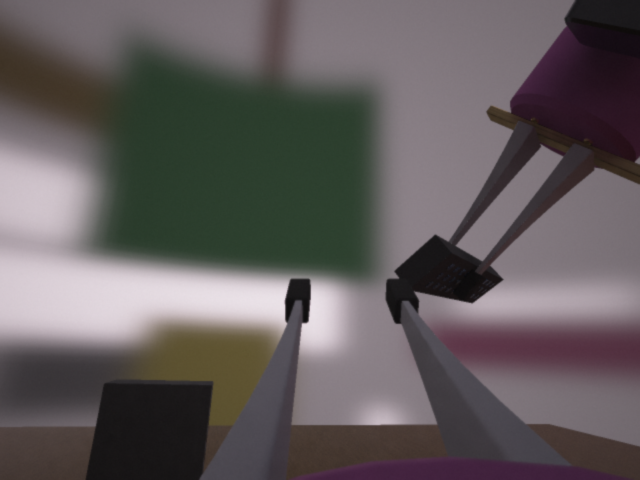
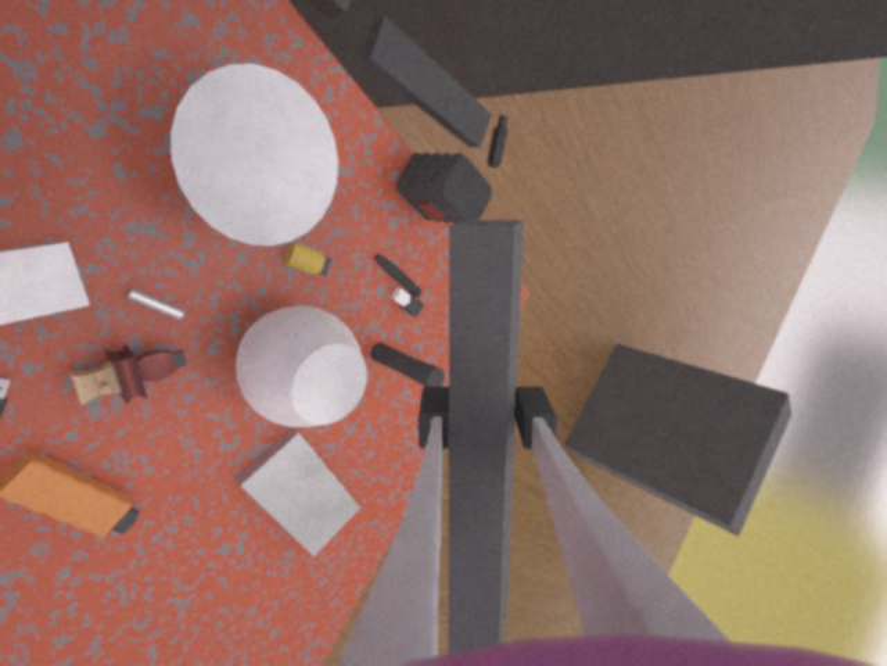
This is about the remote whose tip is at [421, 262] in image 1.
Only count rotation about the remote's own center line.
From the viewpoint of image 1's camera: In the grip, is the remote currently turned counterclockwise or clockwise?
Clockwise
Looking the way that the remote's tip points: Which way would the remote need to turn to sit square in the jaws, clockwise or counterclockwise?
Clockwise
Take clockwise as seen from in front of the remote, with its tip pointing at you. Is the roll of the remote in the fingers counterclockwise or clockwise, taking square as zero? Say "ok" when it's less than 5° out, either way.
Clockwise
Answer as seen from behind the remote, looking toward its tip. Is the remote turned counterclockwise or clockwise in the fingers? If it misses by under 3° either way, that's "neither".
Counterclockwise
